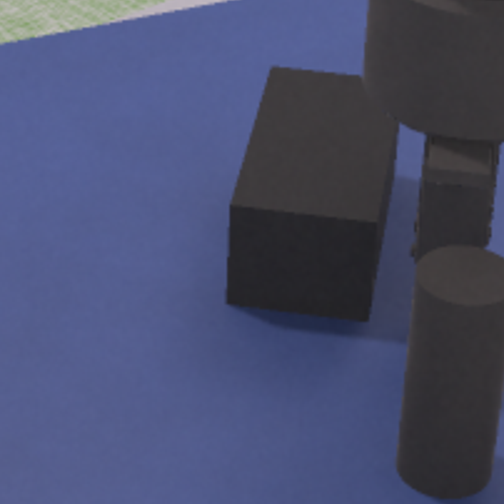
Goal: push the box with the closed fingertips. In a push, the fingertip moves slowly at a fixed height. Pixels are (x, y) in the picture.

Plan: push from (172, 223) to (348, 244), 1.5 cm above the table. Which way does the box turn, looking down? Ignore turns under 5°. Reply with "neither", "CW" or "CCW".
CCW
